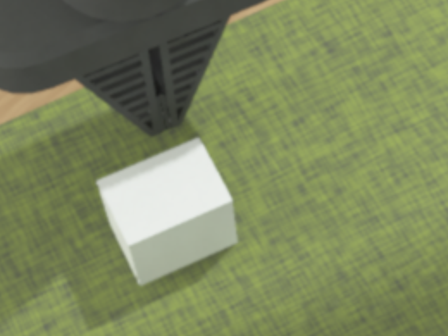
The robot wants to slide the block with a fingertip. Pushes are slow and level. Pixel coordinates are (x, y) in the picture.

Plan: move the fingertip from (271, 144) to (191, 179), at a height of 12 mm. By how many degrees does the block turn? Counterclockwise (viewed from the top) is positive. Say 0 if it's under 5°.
12
